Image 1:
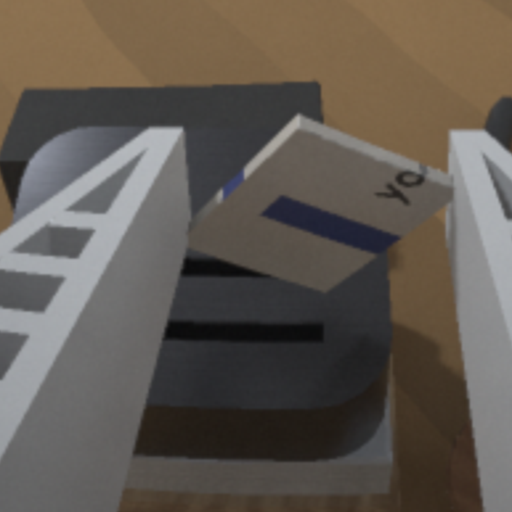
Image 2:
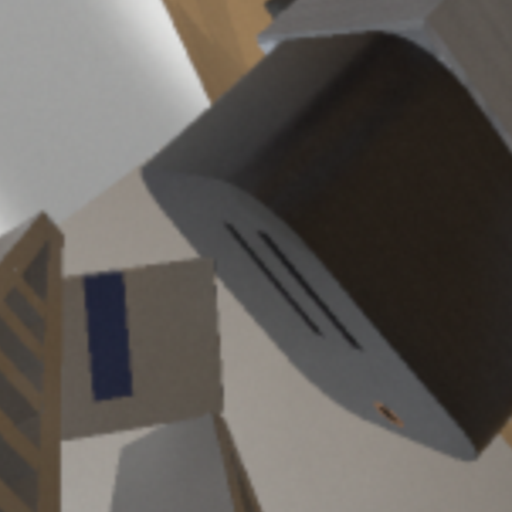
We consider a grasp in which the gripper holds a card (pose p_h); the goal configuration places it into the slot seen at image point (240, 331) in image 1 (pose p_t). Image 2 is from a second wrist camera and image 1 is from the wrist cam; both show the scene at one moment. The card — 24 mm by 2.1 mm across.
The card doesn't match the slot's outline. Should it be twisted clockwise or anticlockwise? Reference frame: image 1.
anticlockwise
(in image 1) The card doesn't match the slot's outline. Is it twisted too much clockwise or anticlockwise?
clockwise
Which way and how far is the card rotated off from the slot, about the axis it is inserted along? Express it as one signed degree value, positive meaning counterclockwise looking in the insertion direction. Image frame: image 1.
-1.8°
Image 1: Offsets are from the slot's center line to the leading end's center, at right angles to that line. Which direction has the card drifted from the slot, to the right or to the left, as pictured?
It has drifted to the right.
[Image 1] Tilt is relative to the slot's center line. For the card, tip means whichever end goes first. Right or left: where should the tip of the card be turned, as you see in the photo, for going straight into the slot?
right
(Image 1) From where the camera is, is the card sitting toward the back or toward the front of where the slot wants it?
back
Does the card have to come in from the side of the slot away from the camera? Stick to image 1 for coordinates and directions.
Yes
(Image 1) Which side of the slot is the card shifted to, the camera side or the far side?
The far side, 4 mm.
